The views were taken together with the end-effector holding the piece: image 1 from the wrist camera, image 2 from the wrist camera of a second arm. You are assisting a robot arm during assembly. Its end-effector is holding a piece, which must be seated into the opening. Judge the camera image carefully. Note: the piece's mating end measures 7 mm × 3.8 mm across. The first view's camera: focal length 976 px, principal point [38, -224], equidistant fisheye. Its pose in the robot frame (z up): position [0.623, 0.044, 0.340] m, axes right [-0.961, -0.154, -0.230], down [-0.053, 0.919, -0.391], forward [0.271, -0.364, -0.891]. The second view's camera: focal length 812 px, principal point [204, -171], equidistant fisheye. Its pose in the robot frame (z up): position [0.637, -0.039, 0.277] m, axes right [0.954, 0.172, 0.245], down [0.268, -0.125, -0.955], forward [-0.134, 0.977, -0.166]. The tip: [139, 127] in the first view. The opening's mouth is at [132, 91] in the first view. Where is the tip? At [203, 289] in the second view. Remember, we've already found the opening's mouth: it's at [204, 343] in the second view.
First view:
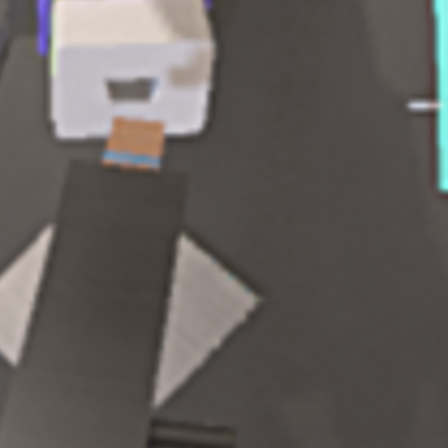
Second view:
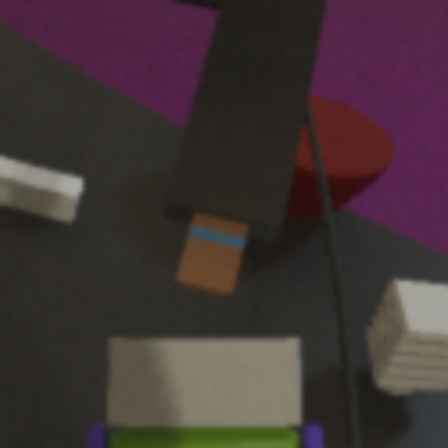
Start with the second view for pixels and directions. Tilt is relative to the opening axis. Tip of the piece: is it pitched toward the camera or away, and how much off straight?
Toward, 6°
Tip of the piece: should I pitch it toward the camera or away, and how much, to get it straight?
Away, 6°
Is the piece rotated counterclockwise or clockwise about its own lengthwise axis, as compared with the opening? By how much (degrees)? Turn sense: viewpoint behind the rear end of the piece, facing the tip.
Can't tell exactly from this view: somewhere between 5 degrees clockwise and 24 degrees counterclockwise. A closer look or another angle would help.
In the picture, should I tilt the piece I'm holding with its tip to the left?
No
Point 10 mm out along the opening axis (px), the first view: [140, 142]
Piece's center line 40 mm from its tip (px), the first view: [84, 397]
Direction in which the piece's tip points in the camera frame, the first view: [0.21, -0.50, 0.84]
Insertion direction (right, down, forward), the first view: [-0.02, -0.42, 0.91]
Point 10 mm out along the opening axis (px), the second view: [204, 267]
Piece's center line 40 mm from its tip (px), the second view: [268, 29]
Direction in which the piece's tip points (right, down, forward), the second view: [-0.24, 0.69, -0.69]
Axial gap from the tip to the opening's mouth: 7.1 mm
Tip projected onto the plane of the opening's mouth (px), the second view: [203, 343]
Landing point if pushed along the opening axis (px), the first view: [133, 91]
